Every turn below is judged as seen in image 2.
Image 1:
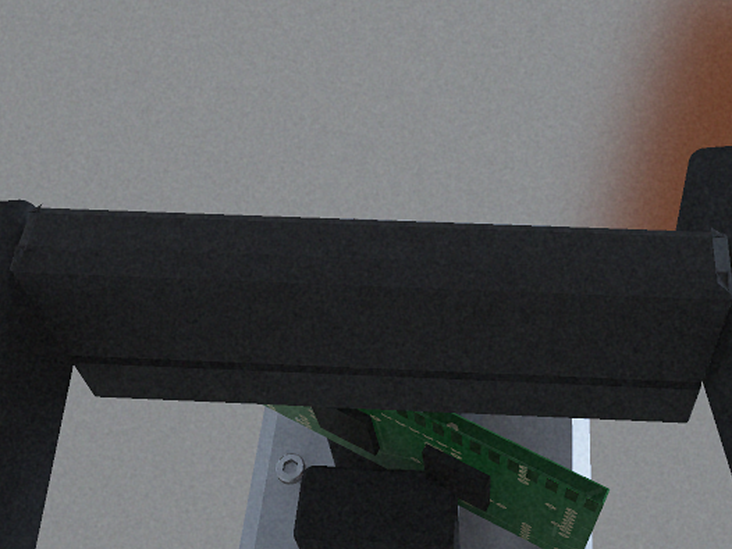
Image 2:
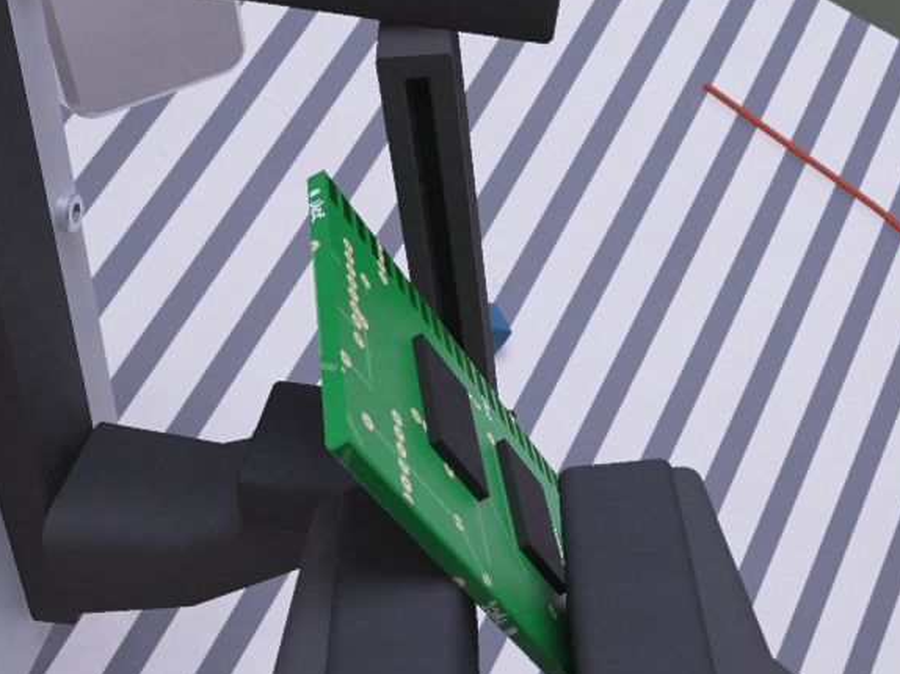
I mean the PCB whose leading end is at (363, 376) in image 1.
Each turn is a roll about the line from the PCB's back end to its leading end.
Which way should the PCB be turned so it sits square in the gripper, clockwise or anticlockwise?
clockwise
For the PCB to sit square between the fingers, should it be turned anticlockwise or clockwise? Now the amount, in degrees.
clockwise, 23°
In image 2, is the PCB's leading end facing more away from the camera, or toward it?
away
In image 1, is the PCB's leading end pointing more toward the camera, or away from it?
toward
